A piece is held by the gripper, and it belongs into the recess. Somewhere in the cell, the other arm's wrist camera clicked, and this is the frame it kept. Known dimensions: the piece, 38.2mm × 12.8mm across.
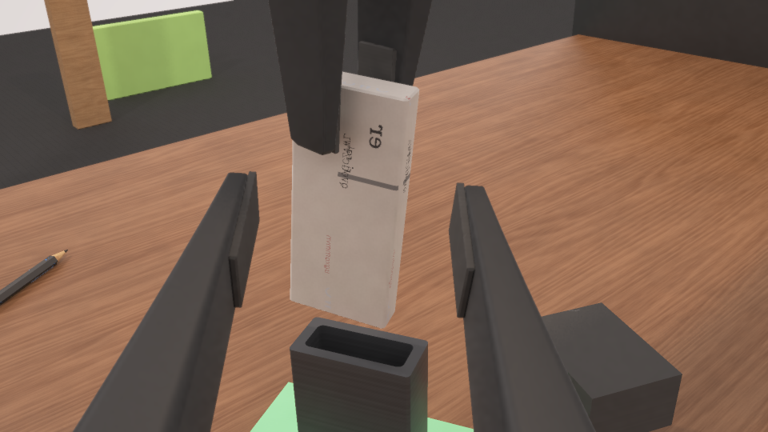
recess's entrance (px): (358, 345)
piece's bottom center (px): (342, 305)
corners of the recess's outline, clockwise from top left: (319, 324), (415, 345), (402, 368), (303, 345)
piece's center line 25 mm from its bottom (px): (345, 250)
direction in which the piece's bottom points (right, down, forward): [-0.08, 0.86, 0.51]
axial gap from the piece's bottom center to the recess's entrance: 14.3 mm
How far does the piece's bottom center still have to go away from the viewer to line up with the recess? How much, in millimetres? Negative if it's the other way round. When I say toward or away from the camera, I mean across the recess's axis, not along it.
-5.5
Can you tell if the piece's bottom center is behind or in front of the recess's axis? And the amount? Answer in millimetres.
5.5 mm behind
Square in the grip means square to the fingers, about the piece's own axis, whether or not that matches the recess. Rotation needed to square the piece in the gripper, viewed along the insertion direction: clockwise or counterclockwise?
Clockwise
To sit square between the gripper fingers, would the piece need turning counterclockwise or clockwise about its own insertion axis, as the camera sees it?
Clockwise
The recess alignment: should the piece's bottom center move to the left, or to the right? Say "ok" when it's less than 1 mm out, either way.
right
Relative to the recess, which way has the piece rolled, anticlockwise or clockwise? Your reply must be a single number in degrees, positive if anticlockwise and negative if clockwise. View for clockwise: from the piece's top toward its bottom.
1
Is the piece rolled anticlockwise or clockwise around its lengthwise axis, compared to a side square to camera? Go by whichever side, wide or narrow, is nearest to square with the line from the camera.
clockwise
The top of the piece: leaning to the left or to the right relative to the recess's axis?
right
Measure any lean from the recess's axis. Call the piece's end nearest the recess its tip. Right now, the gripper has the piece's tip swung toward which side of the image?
Left
